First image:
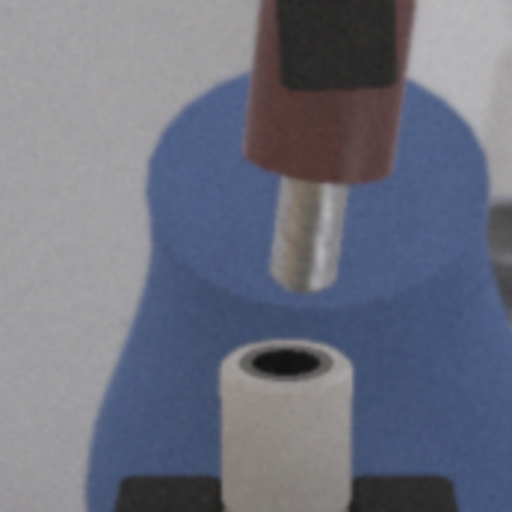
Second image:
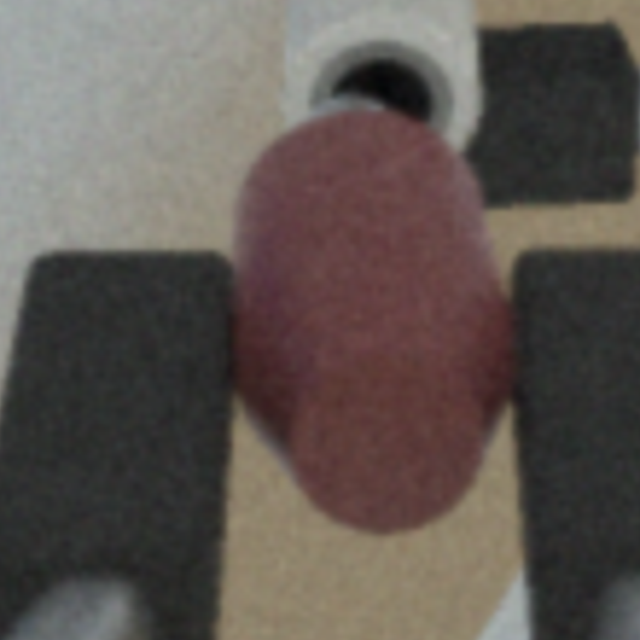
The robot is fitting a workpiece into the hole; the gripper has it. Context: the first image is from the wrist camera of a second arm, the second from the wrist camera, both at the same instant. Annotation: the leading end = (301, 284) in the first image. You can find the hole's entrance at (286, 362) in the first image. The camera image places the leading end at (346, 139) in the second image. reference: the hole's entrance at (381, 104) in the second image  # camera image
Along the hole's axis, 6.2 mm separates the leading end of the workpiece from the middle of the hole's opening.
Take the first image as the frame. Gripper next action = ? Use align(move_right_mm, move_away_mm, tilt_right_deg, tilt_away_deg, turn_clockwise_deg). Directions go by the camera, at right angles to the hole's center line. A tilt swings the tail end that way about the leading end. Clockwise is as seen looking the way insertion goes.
align(-1.3, -1.9, -7, 3, 0)
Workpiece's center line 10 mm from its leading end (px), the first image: (316, 170)
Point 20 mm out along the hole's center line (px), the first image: (286, 126)
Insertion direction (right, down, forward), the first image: [0.00, 0.97, 0.22]
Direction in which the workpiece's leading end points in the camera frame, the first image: [-0.12, 0.95, 0.28]
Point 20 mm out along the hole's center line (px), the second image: (382, 308)
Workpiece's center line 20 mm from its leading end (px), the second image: (370, 313)
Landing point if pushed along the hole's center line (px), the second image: (347, 83)
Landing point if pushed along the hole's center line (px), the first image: (301, 354)
